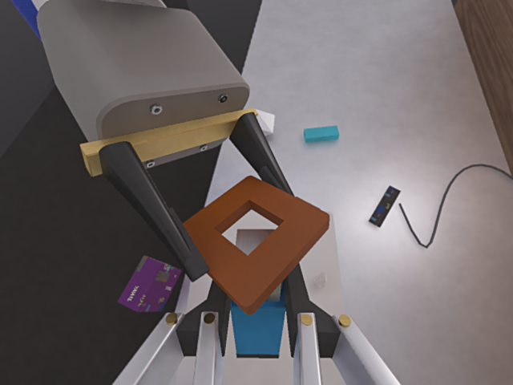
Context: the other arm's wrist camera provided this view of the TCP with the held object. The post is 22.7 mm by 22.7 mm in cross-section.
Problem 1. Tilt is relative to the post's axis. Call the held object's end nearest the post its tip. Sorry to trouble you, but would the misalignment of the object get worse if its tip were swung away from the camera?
Yes

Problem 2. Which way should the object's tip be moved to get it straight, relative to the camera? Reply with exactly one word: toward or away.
toward

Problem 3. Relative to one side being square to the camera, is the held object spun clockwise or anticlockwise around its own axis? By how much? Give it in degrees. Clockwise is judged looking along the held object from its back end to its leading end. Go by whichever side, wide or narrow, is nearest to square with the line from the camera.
anticlockwise, 32.3°

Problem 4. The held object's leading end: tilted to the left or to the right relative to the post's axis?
right

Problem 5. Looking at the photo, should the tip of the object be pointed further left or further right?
It should be pointed further left.

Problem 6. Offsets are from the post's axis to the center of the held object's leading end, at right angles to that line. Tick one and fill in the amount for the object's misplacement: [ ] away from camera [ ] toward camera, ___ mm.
Away from camera, 2.1 mm

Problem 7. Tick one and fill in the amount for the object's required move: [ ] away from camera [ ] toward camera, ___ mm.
Toward camera, 2.1 mm

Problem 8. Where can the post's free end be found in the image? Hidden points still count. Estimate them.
(258,245)

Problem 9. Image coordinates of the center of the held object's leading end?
(251,234)

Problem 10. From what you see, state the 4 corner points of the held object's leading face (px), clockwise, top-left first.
(176,241), (251,183), (331,226), (250,318)

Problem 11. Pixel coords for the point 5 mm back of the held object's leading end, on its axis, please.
(249,227)

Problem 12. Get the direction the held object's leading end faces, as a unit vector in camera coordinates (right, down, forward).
[0.15, 0.74, 0.66]

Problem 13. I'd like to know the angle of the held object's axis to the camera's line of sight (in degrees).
39.1°

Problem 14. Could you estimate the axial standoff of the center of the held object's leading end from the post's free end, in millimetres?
6.0 mm

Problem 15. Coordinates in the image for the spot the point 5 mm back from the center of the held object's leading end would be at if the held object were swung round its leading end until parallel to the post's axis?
(251,226)

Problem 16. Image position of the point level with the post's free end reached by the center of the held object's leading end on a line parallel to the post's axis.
(251,242)
